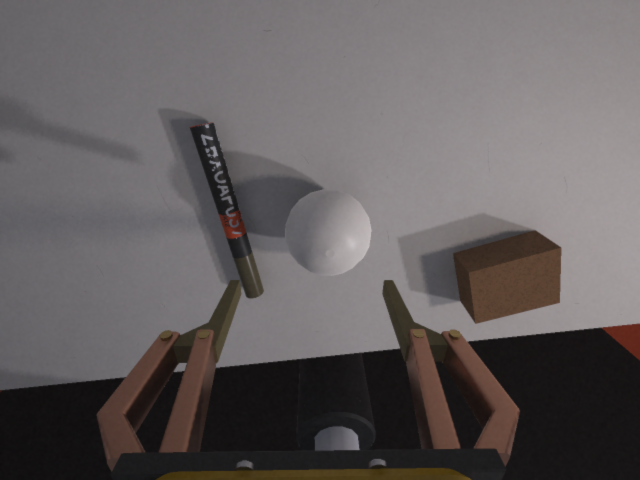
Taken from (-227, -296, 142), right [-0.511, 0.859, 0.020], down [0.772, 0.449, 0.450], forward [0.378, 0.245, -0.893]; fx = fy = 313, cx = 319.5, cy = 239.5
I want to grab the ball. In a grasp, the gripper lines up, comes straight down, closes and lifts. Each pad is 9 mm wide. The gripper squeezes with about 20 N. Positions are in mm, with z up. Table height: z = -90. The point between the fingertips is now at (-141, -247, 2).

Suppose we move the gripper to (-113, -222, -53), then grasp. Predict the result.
The fingers miss it, and close on air.

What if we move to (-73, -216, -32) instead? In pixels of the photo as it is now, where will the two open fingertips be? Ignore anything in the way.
(250, 343) and (354, 342)

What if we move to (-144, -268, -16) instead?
(215, 249) and (350, 250)
